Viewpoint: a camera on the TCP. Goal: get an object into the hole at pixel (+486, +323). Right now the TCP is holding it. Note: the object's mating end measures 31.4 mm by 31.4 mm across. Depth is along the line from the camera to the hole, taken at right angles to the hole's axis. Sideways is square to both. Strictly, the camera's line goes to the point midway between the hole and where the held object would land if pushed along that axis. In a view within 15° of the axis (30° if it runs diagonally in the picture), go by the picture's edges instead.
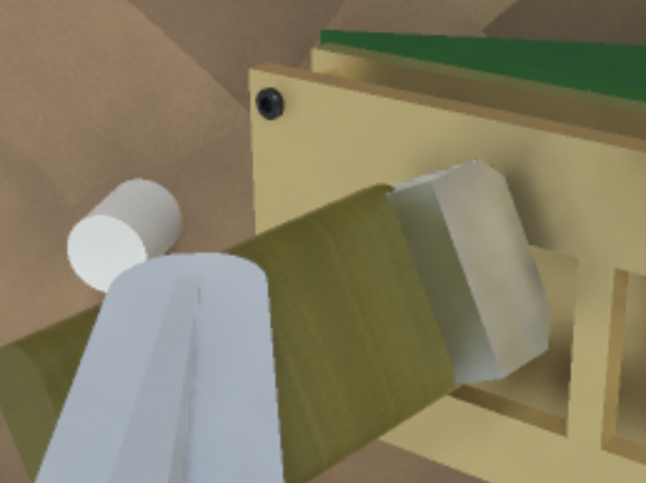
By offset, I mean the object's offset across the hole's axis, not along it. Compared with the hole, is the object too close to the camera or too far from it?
Too close
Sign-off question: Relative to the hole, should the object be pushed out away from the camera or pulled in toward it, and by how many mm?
Out away from the camera, 8.6 mm
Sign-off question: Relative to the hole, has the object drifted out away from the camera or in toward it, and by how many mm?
In toward the camera, 8.6 mm
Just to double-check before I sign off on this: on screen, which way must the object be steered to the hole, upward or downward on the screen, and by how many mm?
Downward, 11.1 mm
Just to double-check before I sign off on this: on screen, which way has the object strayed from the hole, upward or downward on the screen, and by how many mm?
Upward, 11.1 mm
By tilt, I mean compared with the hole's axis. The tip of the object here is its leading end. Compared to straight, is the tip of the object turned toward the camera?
Yes
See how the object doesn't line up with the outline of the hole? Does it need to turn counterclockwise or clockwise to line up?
clockwise
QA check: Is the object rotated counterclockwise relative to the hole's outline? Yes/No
Yes
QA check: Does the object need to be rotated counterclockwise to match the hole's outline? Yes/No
No
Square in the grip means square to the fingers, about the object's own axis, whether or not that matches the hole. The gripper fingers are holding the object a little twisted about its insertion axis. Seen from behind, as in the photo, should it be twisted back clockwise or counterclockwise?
Clockwise
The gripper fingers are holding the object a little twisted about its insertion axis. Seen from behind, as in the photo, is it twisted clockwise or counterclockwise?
Counterclockwise
